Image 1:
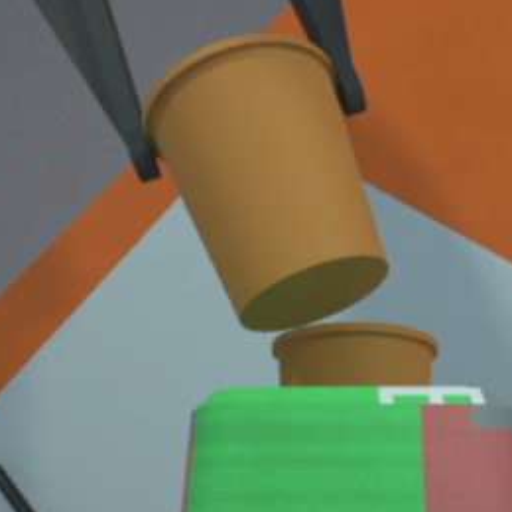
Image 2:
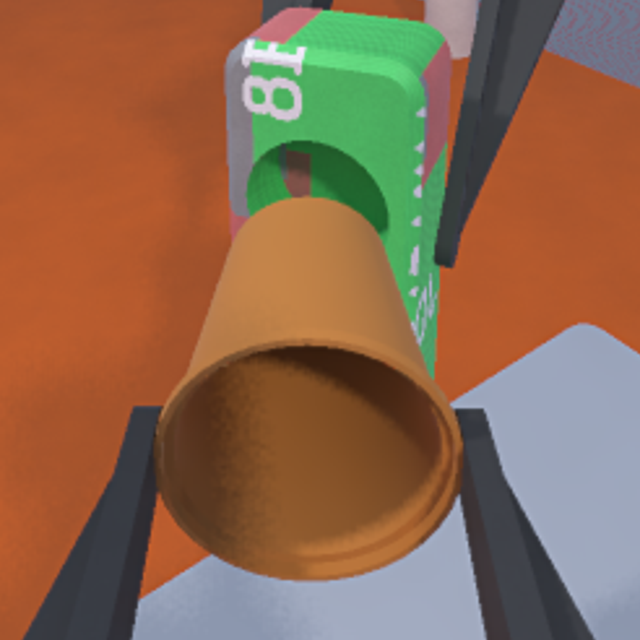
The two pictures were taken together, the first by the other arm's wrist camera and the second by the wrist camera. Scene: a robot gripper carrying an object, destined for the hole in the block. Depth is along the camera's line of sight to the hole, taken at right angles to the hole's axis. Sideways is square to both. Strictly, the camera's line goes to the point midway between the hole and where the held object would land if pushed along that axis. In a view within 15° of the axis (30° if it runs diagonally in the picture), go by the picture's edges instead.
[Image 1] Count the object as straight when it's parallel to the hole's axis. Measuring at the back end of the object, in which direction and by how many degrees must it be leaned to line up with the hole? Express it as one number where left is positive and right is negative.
-21°

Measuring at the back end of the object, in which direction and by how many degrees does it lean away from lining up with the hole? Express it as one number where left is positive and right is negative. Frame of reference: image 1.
+21°

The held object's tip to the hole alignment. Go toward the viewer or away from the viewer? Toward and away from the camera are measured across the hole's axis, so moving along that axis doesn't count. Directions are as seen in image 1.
Away

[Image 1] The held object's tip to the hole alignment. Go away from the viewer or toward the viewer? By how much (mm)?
2.8 mm away

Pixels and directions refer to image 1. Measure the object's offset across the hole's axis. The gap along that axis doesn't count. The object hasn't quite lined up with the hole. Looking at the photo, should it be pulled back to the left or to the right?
It should be pulled back to the right.

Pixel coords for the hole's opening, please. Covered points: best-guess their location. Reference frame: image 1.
(355, 429)

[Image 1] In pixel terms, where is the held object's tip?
(316, 296)

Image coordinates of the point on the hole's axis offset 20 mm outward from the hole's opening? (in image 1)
(355, 316)

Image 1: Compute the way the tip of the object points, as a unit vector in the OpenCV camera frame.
[0.36, 0.84, -0.39]

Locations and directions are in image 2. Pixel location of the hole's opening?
(315, 210)

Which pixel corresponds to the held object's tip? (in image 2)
(307, 266)

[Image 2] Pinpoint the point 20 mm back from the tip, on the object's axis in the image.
(307, 341)

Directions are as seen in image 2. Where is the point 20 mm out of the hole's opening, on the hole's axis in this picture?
(277, 263)

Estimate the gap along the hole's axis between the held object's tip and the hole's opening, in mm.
22.8

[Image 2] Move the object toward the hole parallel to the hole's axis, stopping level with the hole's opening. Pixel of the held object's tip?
(348, 203)

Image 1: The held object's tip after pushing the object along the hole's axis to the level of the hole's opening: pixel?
(312, 426)
